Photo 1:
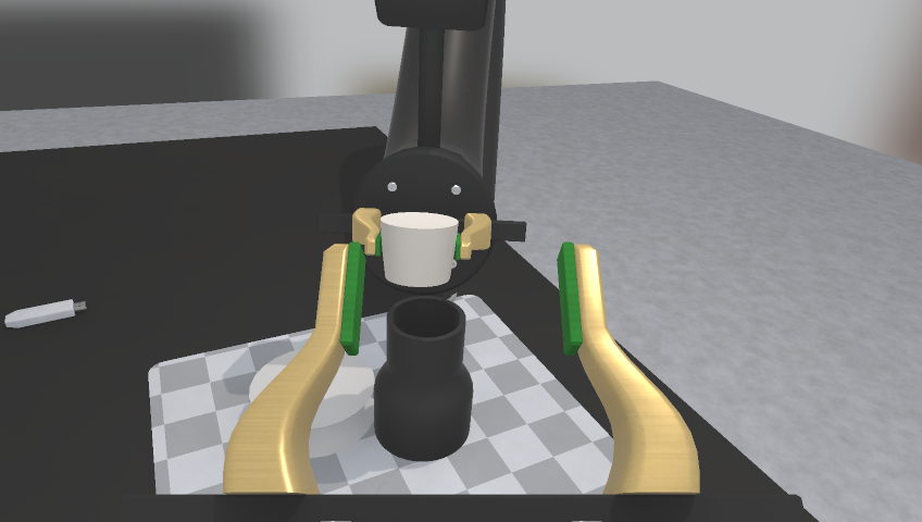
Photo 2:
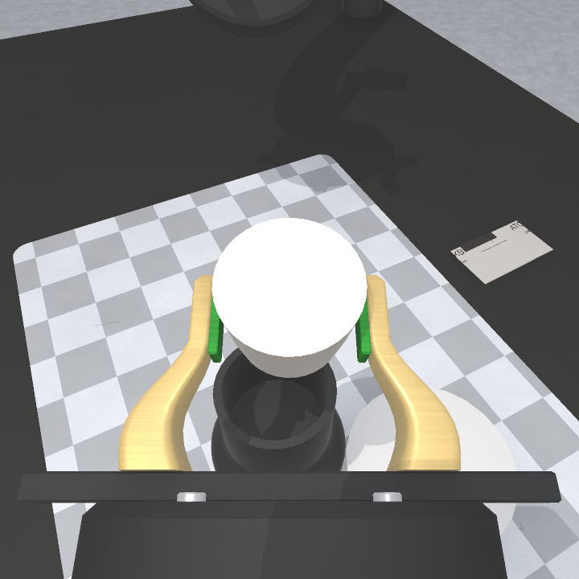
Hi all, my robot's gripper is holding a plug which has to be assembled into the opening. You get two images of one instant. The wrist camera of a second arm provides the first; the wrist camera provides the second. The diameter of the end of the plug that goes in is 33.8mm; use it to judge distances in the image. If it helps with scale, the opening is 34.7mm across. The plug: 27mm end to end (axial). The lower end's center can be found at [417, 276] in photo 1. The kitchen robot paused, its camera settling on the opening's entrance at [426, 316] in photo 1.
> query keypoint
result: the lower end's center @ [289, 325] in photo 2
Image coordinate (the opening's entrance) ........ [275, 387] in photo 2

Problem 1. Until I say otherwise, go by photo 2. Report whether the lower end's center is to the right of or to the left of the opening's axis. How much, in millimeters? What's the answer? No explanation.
Right, 5 mm
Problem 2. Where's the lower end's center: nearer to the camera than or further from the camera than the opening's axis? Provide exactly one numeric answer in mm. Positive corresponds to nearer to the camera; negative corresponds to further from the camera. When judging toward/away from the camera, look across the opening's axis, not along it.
-6
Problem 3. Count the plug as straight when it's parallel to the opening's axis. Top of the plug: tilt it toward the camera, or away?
Away
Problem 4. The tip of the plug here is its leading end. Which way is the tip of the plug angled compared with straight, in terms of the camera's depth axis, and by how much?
Away from the camera, 13°
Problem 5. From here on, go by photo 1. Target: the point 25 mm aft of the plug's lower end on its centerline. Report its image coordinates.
[419, 225]
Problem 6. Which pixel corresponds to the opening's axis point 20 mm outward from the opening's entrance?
[427, 282]
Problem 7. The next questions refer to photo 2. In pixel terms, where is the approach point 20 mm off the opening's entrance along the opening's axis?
[272, 355]
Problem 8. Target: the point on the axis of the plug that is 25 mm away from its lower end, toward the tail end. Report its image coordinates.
[289, 286]
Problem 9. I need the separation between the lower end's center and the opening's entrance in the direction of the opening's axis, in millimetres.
27 mm
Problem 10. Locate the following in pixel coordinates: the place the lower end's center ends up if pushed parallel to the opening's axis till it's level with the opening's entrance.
[289, 371]
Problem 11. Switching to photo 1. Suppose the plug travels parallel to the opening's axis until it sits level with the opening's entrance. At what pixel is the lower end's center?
[416, 323]
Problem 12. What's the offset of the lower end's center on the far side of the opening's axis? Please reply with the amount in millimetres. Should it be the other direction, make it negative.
-6
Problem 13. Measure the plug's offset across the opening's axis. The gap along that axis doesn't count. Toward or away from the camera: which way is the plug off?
Toward the camera
